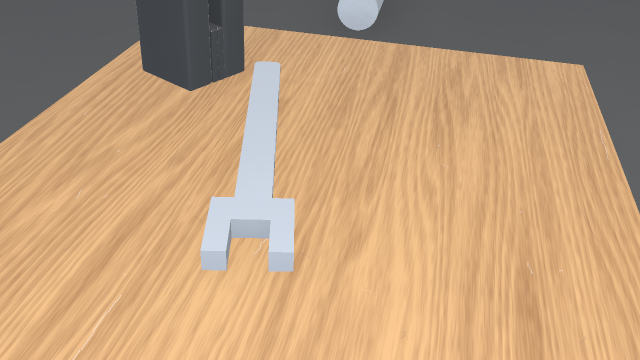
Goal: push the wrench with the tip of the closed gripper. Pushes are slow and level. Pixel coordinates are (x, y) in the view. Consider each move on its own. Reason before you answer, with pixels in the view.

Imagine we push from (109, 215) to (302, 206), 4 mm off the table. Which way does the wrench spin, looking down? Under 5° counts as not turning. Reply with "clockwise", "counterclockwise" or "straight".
Center of mass: (259, 149)
Looking along the push, its line passes 46 mm right of the center of mass.
Pushing on the right turns it counterclockwise.
Answer: counterclockwise

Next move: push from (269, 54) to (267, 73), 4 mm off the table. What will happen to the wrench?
Center of mass: (259, 149)
The line of the push goes through the center of mass.
That leaves almost no lever to turn it.
Answer: It slides along with almost no turn.
